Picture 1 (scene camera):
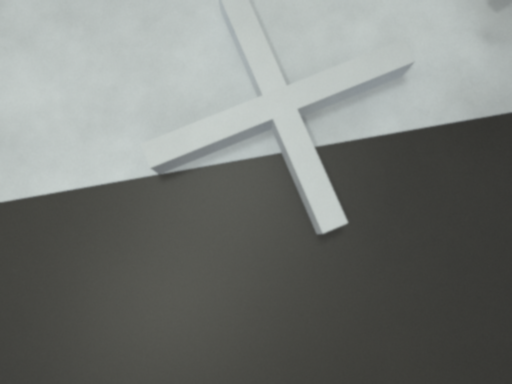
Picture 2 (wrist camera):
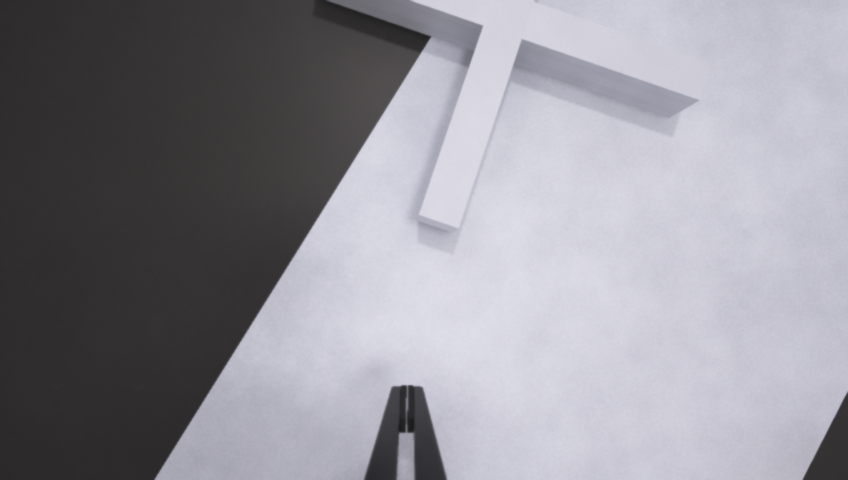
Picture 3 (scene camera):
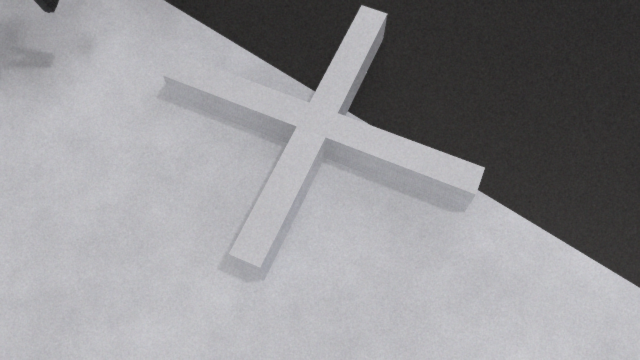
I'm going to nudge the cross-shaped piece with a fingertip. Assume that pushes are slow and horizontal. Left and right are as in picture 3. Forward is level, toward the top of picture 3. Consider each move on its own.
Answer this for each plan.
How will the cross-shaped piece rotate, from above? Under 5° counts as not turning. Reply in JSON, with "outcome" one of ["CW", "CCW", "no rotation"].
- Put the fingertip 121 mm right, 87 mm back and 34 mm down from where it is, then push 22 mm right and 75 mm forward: {"outcome": "CCW"}
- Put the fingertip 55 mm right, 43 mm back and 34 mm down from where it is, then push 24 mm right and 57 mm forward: {"outcome": "CW"}
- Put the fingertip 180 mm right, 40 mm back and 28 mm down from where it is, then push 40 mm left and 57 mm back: {"outcome": "CW"}
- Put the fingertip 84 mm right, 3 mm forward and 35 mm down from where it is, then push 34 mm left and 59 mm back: {"outcome": "CCW"}
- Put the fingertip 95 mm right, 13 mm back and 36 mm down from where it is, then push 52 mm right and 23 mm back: {"outcome": "CW"}
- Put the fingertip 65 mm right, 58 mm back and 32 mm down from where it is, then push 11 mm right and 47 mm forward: {"outcome": "CW"}
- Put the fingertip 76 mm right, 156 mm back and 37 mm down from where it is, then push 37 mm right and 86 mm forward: {"outcome": "no rotation"}
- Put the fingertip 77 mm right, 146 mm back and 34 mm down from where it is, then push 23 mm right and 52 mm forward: {"outcome": "no rotation"}
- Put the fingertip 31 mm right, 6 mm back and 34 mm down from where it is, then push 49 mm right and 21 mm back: {"outcome": "no rotation"}
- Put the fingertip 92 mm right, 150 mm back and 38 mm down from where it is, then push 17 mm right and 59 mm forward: {"outcome": "no rotation"}
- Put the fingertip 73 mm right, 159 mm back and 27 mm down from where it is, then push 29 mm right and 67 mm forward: {"outcome": "no rotation"}
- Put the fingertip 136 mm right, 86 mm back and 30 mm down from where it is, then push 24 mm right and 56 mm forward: {"outcome": "CCW"}
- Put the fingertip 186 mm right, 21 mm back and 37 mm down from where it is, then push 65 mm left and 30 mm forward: {"outcome": "CCW"}
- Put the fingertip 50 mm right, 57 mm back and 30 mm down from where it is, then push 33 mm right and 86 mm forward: {"outcome": "CW"}
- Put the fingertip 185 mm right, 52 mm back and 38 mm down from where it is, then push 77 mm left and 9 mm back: {"outcome": "CW"}
